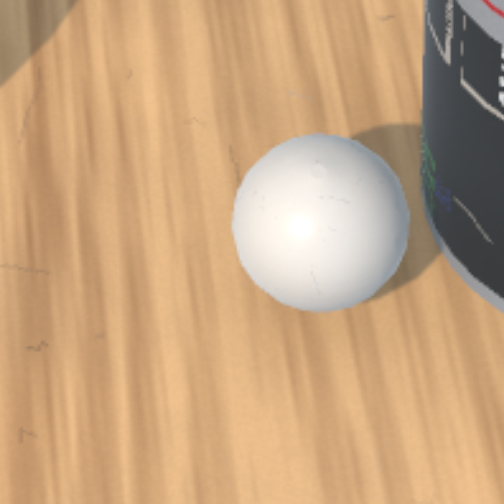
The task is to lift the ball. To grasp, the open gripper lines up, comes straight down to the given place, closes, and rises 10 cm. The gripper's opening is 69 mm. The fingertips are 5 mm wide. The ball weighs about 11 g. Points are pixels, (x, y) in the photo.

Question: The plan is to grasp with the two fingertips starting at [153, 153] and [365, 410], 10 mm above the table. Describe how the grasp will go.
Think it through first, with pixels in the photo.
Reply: Way in: clear.
The fingers overlap it by 17 mm from their tips.
They meet a corner or a slope.
That's too steep for friction to hold.
Answer: It slips out as the fingers close.
